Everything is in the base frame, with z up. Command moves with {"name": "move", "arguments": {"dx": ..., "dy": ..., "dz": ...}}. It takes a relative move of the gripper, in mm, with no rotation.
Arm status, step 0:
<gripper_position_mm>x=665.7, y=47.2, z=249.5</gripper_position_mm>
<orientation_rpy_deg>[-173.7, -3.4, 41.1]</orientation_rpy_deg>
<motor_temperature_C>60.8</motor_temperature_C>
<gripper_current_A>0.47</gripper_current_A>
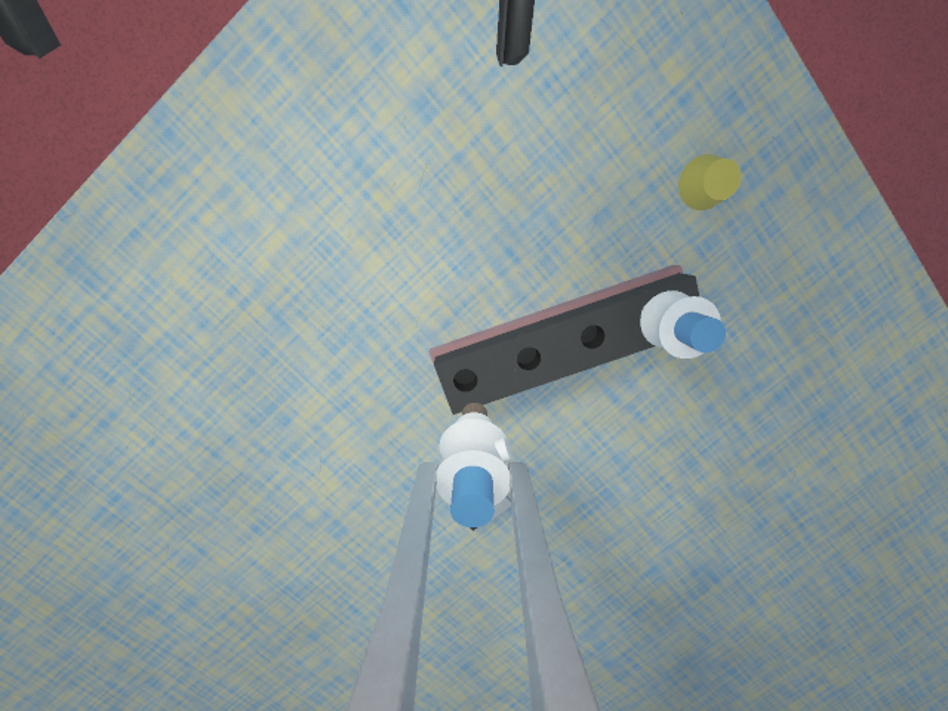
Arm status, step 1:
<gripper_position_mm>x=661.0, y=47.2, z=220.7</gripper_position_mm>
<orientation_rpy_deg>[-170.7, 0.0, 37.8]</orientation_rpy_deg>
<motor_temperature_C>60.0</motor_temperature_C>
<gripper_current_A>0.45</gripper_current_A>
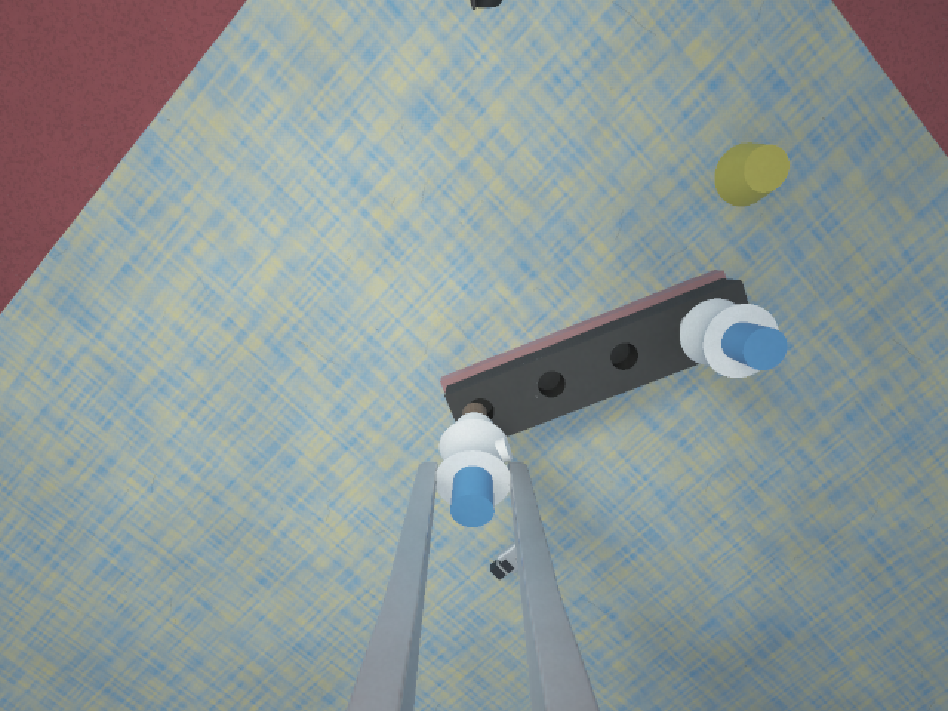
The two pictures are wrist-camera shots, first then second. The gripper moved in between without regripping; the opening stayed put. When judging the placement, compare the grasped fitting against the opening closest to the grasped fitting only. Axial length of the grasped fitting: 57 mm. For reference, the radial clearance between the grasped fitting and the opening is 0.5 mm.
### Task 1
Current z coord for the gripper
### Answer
220.7 mm
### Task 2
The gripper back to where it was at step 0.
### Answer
{"name": "move", "arguments": {"dx": 4.7, "dy": 0.0, "dz": 28.8}}
